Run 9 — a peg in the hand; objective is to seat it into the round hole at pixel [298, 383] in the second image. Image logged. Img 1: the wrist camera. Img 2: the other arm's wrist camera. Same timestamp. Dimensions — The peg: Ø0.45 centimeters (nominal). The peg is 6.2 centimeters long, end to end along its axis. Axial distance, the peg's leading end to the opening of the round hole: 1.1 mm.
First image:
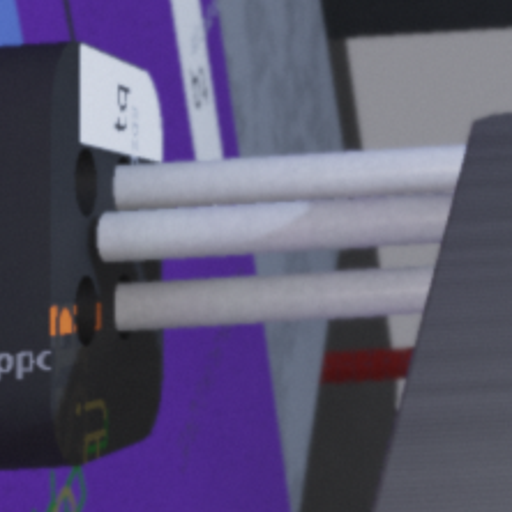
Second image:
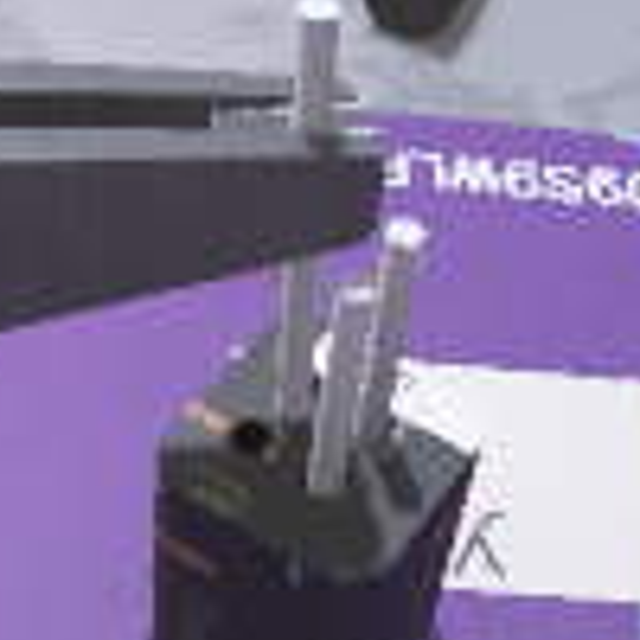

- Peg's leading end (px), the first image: (106,237)
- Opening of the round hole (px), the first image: (86,182)
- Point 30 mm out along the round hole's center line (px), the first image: (418,162)
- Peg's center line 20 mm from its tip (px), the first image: (323,224)
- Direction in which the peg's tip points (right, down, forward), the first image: [-1.00, 0.07, 0.06]
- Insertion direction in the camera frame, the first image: [-1.00, 0.06, 0.02]
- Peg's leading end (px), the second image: (293,408)
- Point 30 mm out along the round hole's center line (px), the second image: (319,216)
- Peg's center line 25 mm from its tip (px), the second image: (303,267)
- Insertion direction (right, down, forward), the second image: [0.03, 0.66, 0.75]
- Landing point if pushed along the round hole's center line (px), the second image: (292,413)
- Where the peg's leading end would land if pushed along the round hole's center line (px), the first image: (94,238)
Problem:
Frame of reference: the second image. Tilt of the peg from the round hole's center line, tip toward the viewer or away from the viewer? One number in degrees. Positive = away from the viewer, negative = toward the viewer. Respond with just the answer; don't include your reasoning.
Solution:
-1
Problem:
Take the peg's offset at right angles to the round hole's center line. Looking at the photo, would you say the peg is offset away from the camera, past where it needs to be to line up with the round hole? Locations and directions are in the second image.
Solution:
No
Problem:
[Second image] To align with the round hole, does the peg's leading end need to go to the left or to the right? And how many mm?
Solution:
Right, 0.2 mm
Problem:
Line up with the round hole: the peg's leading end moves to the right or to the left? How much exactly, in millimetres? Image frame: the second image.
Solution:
Right, 0.2 mm
